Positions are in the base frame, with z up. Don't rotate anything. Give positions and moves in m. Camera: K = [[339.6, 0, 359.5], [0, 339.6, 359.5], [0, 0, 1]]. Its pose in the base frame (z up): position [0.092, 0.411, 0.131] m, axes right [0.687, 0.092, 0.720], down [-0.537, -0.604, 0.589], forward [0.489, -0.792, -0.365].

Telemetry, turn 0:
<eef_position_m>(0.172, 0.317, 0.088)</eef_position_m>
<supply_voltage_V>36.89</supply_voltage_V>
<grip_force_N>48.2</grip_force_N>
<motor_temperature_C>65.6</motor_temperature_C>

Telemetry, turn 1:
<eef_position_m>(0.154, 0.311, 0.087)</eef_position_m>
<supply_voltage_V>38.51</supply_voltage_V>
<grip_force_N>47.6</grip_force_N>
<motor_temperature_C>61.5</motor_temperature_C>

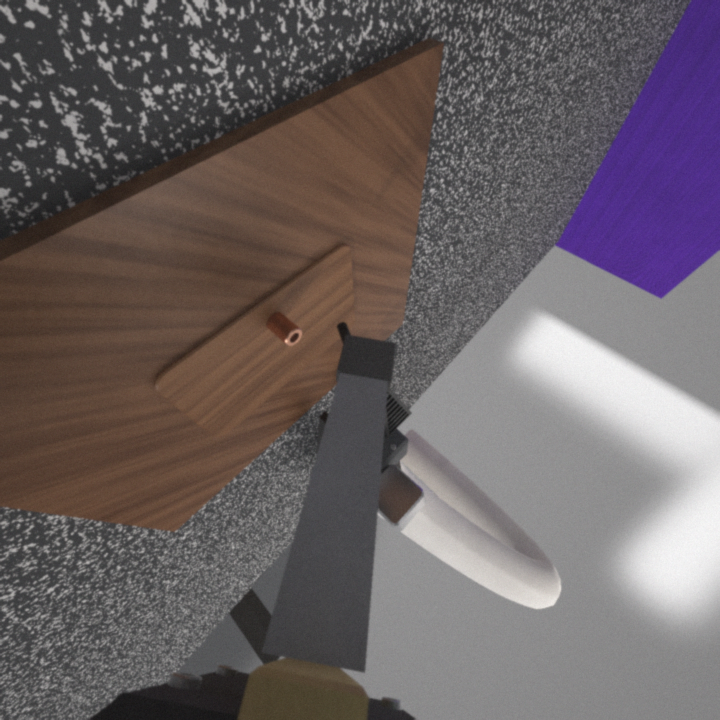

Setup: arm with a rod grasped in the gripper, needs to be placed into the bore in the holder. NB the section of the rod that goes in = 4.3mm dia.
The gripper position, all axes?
(0.154, 0.311, 0.087)
